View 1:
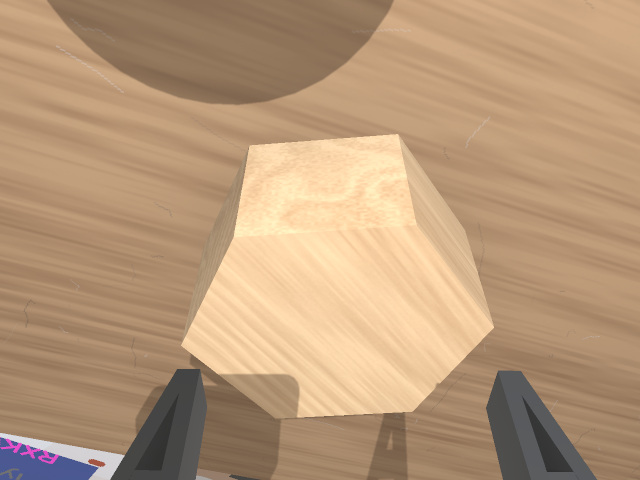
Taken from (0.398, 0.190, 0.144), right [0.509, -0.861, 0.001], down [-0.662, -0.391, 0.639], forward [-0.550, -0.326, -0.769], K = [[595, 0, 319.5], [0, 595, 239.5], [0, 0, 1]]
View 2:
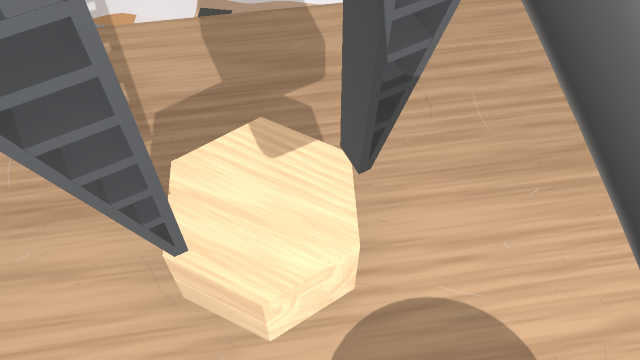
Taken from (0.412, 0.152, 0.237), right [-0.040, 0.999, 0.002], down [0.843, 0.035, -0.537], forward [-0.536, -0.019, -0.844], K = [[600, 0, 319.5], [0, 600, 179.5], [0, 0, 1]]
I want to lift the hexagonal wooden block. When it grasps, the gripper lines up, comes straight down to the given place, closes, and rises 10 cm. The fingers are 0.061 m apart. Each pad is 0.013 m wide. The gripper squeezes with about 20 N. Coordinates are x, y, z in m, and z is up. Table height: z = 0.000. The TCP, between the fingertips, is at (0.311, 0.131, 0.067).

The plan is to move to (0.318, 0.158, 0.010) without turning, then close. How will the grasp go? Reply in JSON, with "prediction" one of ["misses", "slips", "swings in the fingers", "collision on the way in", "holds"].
{"prediction": "collision on the way in"}

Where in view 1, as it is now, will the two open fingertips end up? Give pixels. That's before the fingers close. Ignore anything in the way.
(154, 164) and (385, 166)

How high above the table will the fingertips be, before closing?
0.010 m

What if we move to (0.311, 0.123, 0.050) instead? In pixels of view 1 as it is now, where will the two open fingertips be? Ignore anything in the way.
(248, 341) and (504, 342)

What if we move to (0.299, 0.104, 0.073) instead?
(291, 472) and (556, 473)

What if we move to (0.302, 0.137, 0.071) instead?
(159, 420) and (446, 421)

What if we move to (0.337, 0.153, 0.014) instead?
(197, 124) and (447, 126)

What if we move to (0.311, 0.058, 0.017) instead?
(443, 329) and (634, 330)

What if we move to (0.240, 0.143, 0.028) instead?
(98, 391) and (288, 392)

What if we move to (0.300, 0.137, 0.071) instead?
(158, 421) and (443, 422)
